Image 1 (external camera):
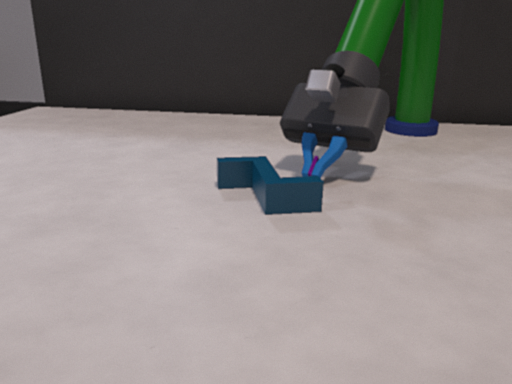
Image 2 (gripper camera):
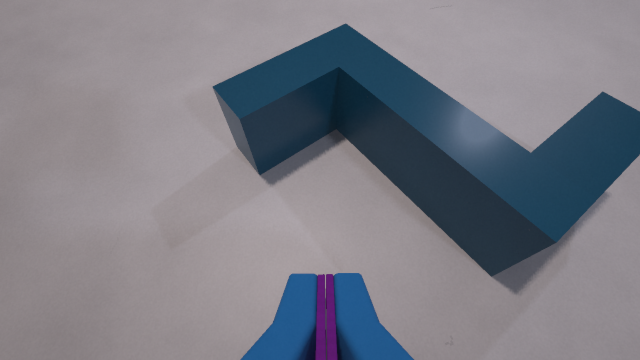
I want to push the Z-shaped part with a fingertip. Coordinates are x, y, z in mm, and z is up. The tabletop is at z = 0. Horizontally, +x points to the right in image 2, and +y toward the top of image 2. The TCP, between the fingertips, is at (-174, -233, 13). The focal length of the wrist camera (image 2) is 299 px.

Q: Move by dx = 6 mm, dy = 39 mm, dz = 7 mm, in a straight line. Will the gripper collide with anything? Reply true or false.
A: false

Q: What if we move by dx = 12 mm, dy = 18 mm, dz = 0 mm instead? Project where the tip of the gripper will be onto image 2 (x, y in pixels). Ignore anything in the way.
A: (364, 229)
